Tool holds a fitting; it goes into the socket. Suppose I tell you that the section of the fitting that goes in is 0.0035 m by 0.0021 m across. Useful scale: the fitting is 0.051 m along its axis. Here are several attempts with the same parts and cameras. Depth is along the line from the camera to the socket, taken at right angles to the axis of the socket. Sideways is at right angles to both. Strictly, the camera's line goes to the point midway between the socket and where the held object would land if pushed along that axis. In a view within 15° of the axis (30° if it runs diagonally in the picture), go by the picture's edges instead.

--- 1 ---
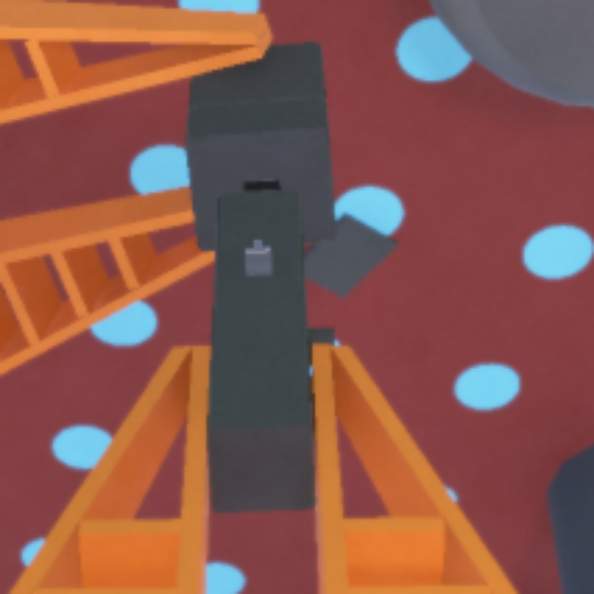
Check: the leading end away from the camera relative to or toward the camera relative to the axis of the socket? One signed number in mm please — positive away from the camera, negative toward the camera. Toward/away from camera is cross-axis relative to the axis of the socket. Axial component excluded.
-2.8

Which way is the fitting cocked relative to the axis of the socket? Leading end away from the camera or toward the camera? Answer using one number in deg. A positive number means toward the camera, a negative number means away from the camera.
-2

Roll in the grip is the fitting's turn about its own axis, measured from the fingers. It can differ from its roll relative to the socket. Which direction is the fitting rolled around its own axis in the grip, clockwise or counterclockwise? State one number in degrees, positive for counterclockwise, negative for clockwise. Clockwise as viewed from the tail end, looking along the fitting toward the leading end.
+3
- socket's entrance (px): [262, 192]

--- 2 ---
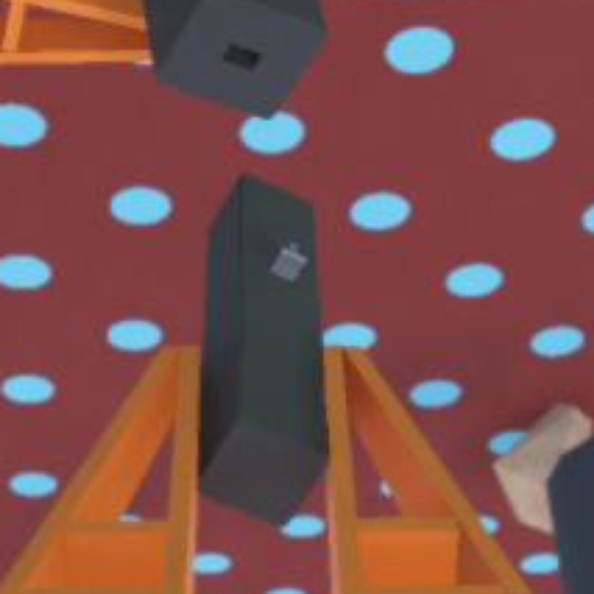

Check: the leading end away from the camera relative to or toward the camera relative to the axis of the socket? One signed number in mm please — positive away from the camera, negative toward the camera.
+1.3

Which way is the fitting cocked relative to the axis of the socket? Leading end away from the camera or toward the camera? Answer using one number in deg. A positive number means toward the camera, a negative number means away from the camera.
-16

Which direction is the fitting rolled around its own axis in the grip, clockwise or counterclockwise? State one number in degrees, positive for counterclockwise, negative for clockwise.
-28
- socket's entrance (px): [241, 58]

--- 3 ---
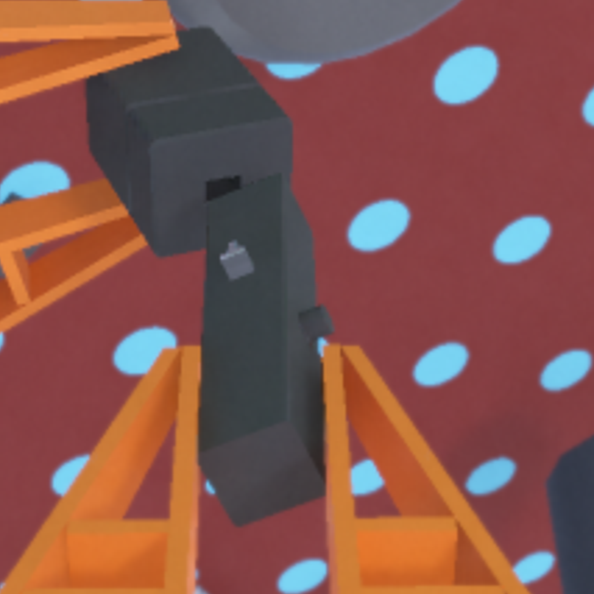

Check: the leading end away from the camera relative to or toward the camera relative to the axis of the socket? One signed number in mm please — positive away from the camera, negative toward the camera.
+2.2

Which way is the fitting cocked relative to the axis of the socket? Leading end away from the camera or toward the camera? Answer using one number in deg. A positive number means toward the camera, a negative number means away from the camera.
-14

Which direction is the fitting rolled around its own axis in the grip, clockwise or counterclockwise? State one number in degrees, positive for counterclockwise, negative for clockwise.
+24
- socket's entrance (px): [224, 189]

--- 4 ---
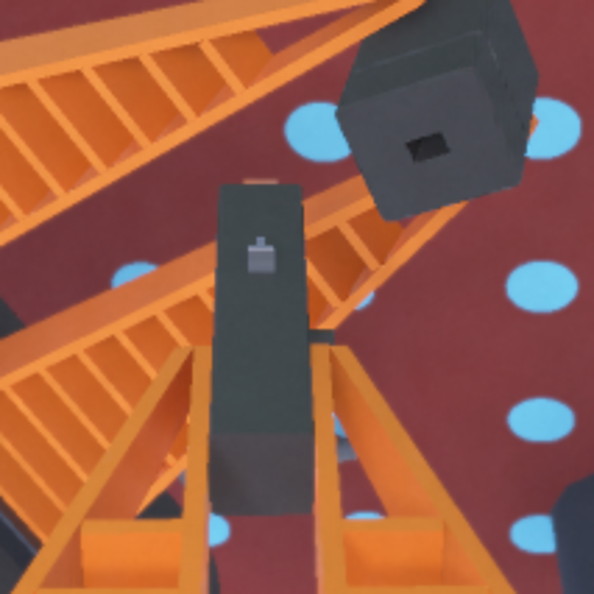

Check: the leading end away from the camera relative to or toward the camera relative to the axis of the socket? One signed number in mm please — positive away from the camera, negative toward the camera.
+11.0

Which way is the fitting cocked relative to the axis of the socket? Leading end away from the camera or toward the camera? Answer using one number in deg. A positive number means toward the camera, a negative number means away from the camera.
-6

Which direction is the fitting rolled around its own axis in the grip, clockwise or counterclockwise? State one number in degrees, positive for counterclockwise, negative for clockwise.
0
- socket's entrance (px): [427, 148]

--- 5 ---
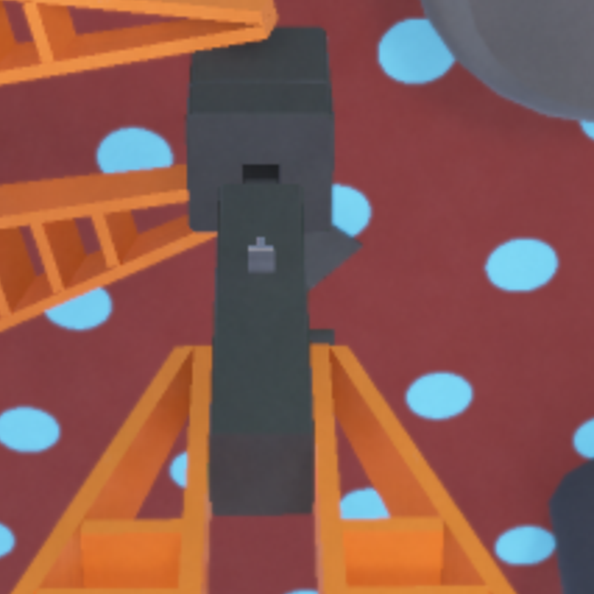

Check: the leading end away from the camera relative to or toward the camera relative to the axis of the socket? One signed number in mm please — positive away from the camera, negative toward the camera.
0.0

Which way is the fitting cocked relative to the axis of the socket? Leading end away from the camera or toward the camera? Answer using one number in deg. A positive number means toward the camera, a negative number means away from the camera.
0

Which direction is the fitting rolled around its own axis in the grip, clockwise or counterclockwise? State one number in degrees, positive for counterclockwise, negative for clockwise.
0
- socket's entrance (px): [260, 175]
